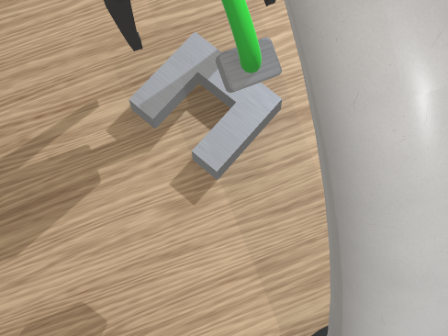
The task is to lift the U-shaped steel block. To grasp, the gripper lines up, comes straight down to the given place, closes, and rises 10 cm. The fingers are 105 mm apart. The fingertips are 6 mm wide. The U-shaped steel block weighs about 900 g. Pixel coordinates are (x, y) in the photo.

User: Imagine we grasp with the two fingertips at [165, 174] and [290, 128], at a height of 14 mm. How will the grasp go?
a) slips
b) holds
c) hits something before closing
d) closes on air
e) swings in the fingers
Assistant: a
